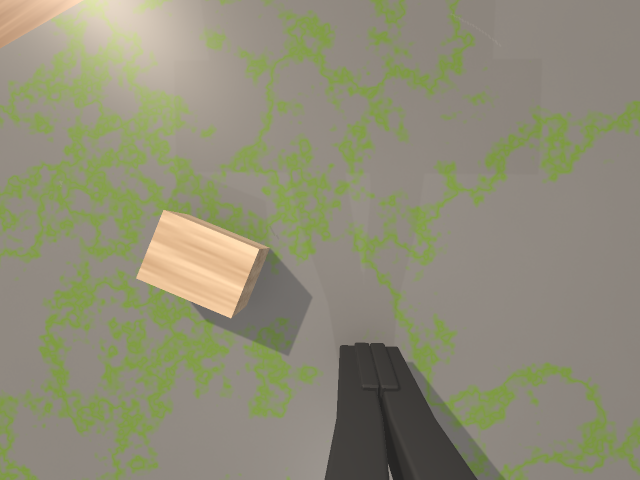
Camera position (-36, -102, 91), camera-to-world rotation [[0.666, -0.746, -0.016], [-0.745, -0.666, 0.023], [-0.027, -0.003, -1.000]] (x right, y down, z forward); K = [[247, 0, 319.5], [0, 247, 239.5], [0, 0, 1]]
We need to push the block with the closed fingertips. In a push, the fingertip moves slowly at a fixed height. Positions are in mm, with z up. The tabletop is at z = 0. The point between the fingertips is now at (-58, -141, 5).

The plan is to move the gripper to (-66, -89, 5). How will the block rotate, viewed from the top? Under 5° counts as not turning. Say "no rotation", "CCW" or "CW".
no rotation

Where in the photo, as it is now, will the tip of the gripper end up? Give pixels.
(240, 281)

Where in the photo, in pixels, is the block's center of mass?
(208, 261)

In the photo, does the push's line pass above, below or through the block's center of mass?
Through it
